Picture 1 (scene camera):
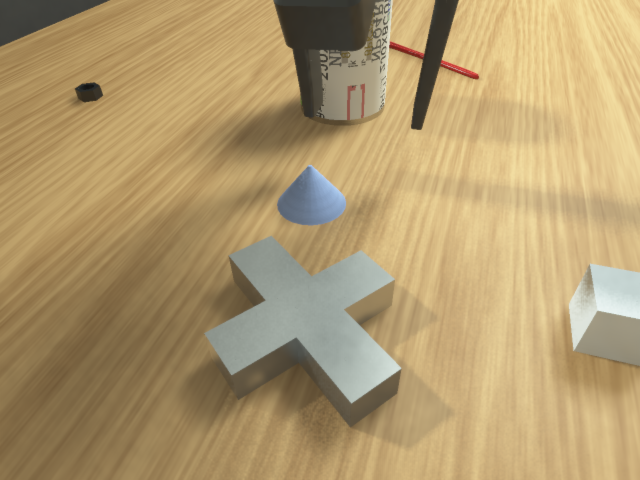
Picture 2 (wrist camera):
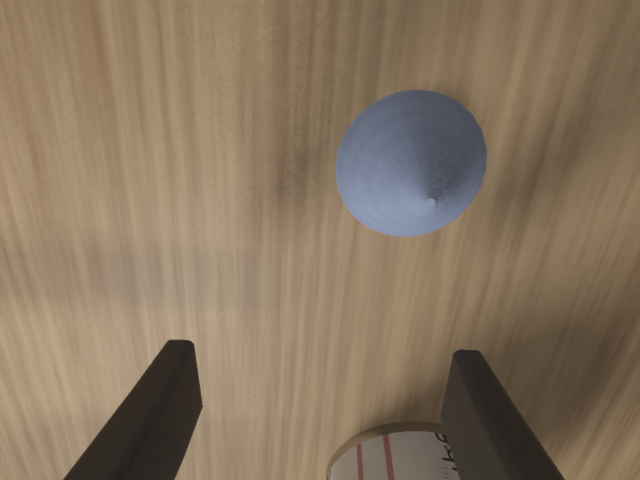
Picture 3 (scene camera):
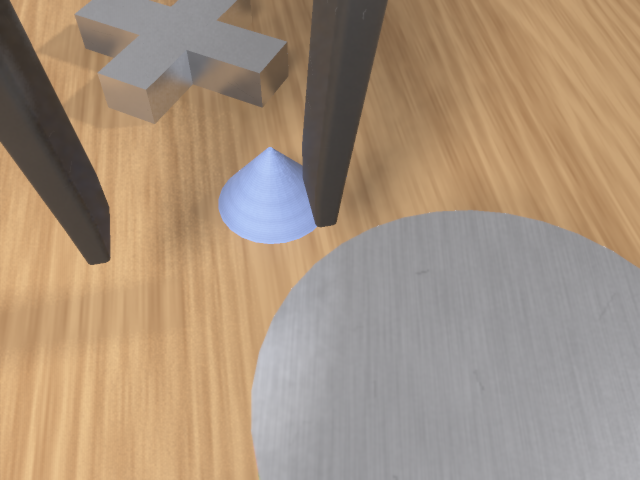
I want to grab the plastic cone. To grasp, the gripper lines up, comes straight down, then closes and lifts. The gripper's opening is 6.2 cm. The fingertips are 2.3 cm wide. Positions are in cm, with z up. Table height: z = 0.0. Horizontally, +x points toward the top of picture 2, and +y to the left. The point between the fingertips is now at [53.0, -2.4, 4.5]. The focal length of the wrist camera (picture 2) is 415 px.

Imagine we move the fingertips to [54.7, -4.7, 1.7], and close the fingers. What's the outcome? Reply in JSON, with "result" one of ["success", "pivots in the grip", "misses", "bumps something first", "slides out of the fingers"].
{"result": "misses"}
